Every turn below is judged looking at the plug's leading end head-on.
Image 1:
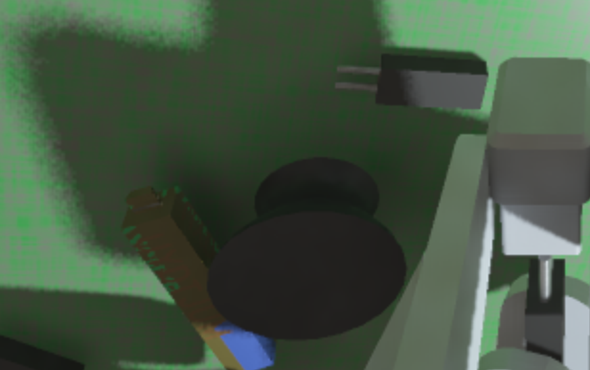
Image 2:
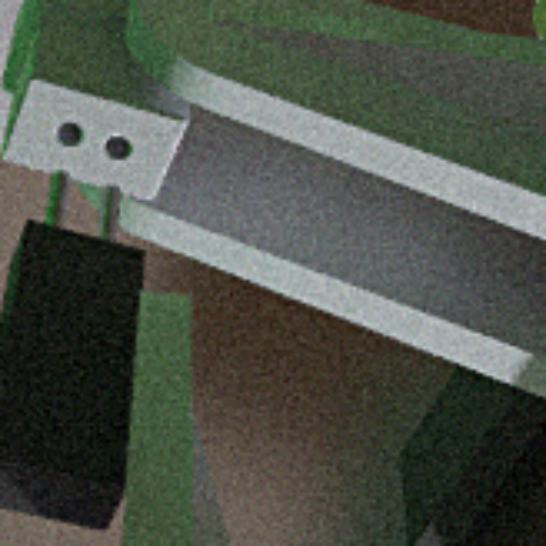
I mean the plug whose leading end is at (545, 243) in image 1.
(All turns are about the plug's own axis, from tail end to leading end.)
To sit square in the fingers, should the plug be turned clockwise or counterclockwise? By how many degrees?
15 degrees clockwise
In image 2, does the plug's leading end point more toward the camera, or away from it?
Away
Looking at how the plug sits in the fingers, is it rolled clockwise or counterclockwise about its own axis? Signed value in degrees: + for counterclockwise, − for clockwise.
+15
